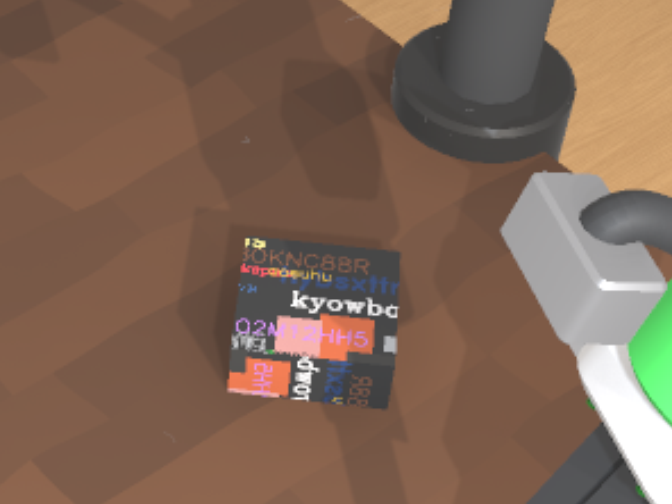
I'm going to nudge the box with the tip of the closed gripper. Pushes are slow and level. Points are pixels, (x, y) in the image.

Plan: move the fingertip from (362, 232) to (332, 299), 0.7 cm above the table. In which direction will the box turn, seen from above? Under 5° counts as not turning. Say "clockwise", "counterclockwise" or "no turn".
no turn
